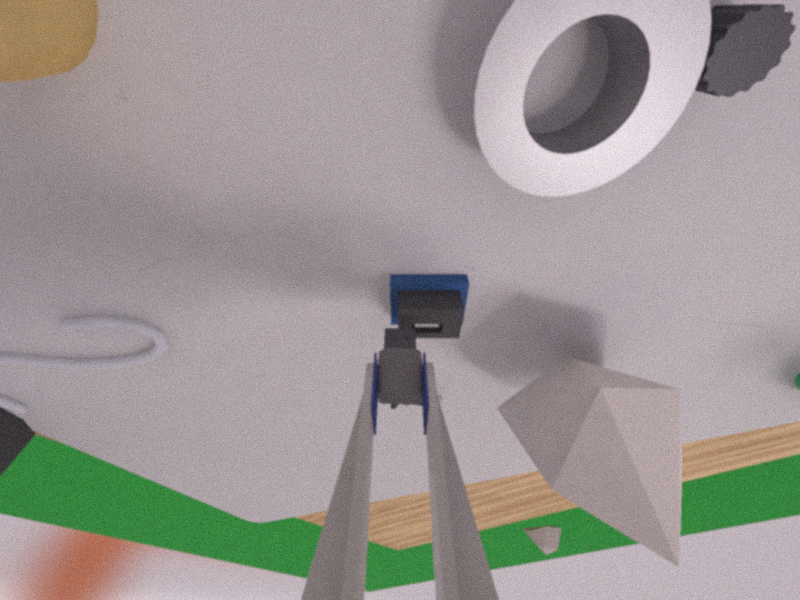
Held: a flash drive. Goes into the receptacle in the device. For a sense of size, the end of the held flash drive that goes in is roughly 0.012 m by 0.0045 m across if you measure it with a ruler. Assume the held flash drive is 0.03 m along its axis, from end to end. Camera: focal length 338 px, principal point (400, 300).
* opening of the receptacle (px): (426, 328)
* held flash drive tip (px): (400, 331)
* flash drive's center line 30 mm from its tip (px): (399, 397)
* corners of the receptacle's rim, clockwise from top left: (411, 324), (442, 324), (441, 332), (411, 332)
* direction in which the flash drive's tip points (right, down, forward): [0.00, -0.63, 0.77]
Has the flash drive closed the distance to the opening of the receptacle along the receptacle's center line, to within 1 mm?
no
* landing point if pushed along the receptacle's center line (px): (400, 324)
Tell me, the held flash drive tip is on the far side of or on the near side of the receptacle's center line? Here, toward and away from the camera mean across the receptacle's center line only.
near side
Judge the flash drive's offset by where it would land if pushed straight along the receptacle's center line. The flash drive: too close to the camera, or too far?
Too close
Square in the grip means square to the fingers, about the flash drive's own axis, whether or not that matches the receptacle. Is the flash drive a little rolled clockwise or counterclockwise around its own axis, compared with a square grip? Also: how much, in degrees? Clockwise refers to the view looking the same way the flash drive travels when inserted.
0.0°
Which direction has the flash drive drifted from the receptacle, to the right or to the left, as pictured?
It has drifted to the left.
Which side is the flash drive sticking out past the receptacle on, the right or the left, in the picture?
left
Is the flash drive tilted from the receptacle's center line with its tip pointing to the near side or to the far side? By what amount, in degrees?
far side, 1.4°
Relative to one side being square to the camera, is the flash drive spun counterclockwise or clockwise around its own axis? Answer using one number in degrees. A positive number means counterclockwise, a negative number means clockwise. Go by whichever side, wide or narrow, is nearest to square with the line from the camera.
0.1
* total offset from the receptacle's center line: 11.1 mm
